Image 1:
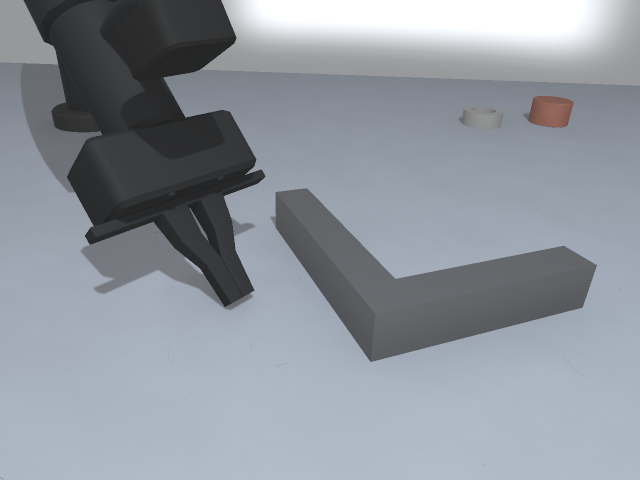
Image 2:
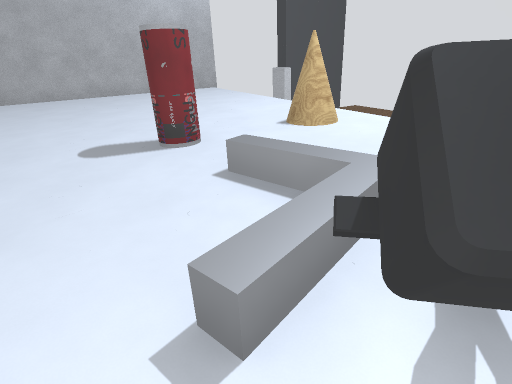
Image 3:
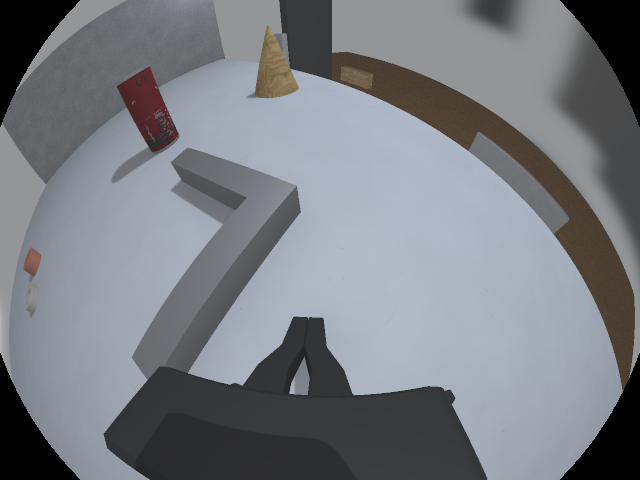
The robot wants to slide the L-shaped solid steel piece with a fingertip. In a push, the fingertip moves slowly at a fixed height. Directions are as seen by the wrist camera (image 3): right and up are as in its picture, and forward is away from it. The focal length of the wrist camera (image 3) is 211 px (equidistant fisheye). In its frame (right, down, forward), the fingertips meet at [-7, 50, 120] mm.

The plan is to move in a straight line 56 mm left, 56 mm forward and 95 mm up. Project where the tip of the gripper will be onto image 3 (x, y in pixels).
[248, 189]

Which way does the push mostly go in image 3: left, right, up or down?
up

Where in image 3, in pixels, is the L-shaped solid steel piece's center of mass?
[214, 227]

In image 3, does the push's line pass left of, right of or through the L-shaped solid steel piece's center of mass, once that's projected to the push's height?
Right of it

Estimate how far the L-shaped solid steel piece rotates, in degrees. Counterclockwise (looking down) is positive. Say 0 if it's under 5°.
18

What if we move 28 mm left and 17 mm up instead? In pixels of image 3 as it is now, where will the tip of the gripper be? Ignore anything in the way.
[261, 296]

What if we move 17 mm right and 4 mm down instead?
[336, 328]
